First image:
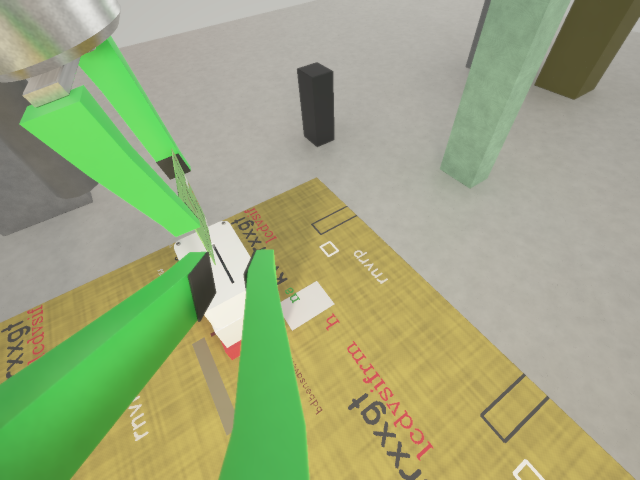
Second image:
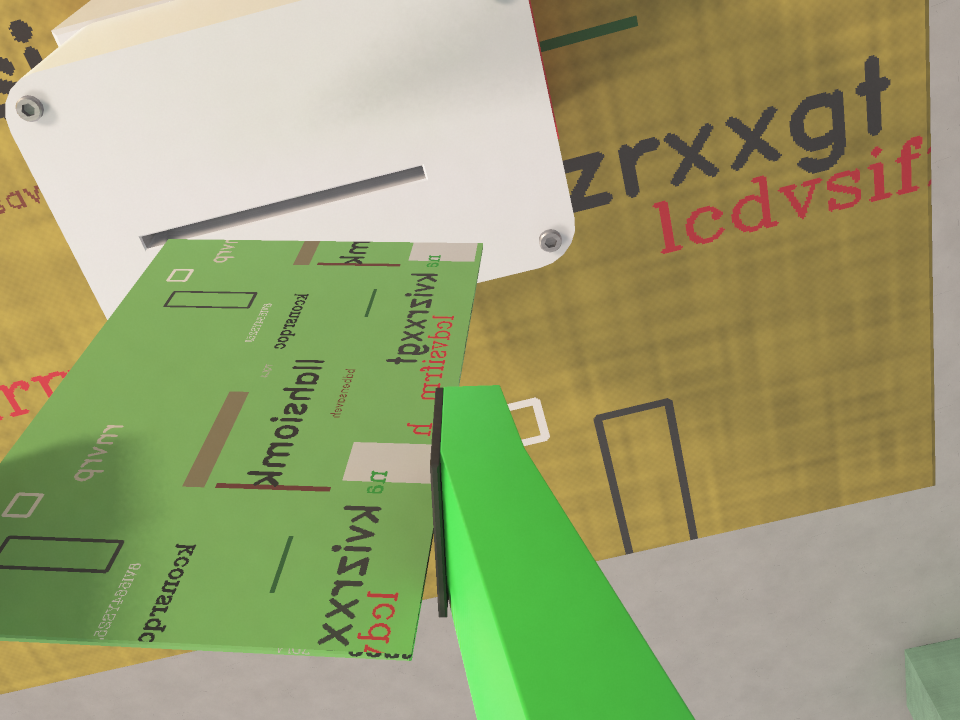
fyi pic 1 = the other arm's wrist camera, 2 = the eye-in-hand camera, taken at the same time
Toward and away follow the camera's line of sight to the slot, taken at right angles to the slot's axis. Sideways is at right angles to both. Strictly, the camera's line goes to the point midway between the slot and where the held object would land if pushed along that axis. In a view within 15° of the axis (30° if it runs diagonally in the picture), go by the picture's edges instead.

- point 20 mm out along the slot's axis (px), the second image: (268, 254)

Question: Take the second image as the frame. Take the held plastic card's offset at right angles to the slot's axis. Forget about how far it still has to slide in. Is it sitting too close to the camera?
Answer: Yes

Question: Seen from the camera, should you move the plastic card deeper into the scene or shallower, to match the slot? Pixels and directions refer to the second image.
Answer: Deeper
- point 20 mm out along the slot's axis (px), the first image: (215, 249)

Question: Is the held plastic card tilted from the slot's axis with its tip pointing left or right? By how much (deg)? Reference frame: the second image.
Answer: 7° right
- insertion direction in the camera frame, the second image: [-0.05, -0.52, 0.85]
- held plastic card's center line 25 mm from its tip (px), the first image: (202, 225)
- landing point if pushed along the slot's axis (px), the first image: (218, 255)

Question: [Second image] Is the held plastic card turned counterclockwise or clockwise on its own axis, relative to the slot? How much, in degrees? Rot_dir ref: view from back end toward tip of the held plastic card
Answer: 12° clockwise

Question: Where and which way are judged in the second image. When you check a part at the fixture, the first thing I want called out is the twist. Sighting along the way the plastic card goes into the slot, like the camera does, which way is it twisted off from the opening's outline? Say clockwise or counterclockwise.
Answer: clockwise
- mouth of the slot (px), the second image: (282, 208)
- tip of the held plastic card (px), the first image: (210, 241)
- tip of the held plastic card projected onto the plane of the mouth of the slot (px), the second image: (334, 192)
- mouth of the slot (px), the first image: (222, 262)
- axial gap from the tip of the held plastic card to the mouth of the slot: 22.3 mm
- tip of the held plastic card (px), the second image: (324, 242)

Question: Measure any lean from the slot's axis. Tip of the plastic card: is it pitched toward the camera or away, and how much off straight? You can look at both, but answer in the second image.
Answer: Toward, 4°

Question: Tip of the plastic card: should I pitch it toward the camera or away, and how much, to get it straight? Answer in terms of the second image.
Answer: Away, 4°
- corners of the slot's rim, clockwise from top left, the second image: (140, 237), (422, 165), (426, 178), (146, 249)
